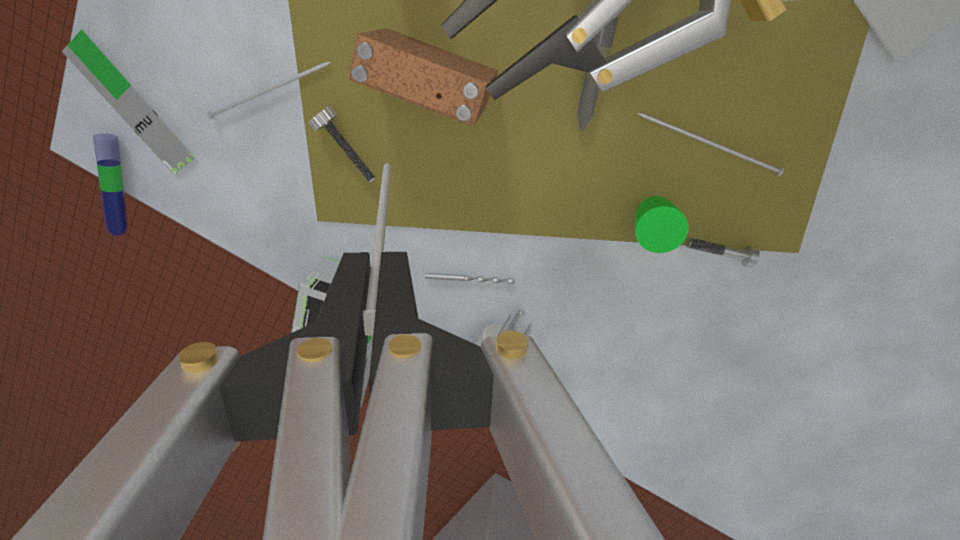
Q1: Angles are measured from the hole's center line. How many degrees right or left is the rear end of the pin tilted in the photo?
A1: 14° right.
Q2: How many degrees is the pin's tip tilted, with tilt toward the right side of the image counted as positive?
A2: -14°
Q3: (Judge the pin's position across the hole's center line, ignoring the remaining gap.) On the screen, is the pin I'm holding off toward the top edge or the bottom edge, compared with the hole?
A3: bottom
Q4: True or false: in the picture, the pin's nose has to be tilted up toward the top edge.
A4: False
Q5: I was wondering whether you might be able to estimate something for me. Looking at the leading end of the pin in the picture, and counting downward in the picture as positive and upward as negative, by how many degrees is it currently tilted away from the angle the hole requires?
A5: -4°
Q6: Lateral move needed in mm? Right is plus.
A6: -2.5 mm
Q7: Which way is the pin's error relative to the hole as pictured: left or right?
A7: Right
